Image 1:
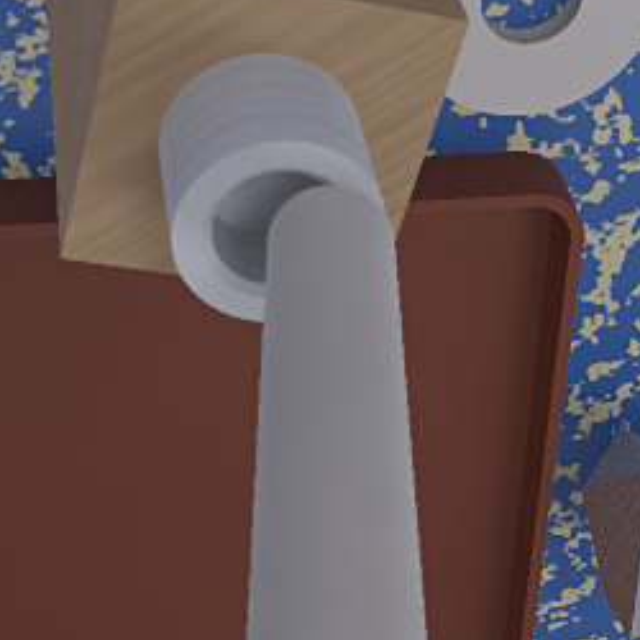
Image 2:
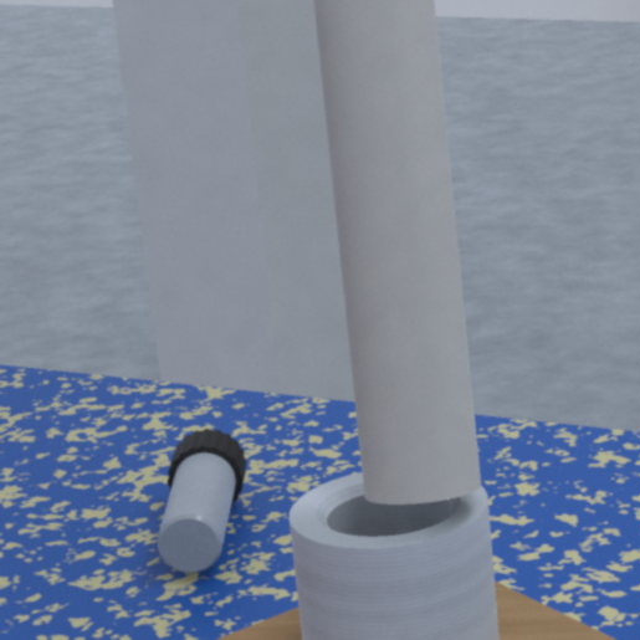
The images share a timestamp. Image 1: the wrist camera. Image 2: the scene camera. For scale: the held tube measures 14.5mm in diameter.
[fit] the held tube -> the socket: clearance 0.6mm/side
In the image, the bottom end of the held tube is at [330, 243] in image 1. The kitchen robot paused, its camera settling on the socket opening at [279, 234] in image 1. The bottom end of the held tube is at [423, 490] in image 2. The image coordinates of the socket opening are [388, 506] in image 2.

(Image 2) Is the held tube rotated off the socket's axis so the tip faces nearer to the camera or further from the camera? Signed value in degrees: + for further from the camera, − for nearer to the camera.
-11
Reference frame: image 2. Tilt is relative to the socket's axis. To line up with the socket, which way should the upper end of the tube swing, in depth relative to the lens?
Toward the lens
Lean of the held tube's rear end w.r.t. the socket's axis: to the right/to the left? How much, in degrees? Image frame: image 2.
0°
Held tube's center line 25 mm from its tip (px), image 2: [403, 291]
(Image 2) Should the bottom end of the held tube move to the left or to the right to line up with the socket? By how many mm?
4 mm left
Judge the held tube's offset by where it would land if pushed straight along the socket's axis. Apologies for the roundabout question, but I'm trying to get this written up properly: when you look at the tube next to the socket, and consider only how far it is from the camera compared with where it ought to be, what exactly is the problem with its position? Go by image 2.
It's too close to the camera
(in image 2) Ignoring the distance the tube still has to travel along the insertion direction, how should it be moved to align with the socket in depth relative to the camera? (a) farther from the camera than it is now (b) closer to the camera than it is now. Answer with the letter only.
a
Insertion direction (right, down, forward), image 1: [-0.15, -0.62, 0.77]
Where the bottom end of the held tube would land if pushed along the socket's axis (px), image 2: [425, 513]
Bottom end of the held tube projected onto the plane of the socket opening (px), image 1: [327, 228]
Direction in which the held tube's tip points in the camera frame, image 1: [-0.01, -0.51, 0.86]
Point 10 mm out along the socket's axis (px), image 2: [381, 432]
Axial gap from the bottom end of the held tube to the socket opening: 3 mm
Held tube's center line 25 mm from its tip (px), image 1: [332, 350]
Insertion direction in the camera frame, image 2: [0.06, 0.95, 0.32]
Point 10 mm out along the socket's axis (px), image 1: [290, 284]
